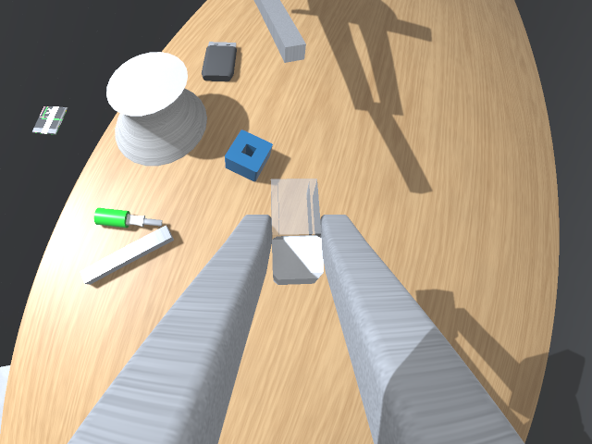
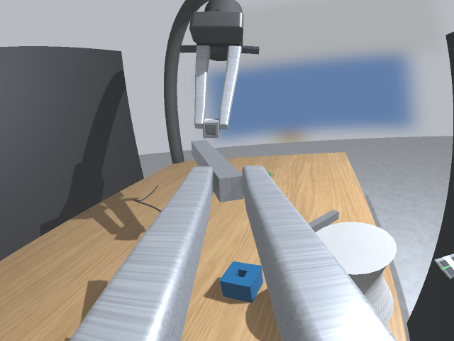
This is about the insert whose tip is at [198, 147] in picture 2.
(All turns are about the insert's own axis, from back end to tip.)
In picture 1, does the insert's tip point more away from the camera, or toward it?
Toward
